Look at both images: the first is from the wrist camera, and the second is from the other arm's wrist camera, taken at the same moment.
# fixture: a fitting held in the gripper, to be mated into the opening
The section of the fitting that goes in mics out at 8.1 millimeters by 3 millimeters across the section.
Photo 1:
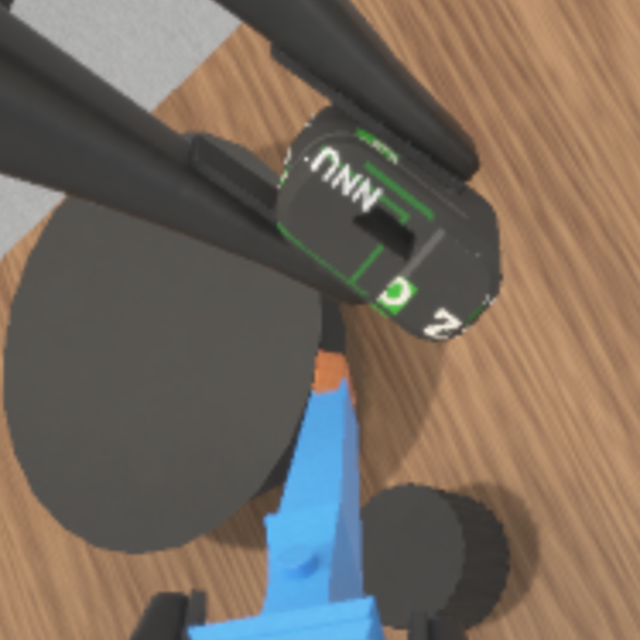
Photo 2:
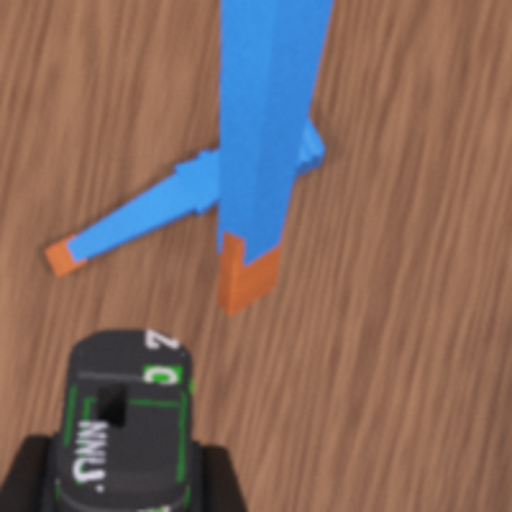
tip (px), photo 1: (337, 379)
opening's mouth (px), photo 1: (389, 232)
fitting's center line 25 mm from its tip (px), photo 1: (326, 488)
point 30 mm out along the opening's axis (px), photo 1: (382, 345)
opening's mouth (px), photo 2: (112, 402)
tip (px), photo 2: (242, 296)
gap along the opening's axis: 12.7 mm
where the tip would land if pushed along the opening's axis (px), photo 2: (231, 390)
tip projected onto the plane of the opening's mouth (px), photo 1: (342, 331)

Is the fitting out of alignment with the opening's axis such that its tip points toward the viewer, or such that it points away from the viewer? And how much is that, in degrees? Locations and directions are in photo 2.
0 degrees

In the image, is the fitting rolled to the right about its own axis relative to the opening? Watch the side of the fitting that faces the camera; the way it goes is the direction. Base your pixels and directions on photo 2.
no

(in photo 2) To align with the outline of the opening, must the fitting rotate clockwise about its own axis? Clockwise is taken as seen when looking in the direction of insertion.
no

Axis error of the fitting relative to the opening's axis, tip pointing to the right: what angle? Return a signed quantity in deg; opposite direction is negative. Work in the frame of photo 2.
0

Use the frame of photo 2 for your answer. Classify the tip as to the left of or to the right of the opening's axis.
right

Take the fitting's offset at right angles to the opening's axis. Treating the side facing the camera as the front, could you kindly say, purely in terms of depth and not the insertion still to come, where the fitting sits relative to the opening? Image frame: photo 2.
Behind it

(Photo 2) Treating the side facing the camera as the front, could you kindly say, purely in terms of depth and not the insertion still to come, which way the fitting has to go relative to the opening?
Toward the front

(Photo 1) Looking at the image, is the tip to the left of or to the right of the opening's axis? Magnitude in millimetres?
4.6 mm left

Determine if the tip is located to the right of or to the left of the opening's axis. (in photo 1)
left
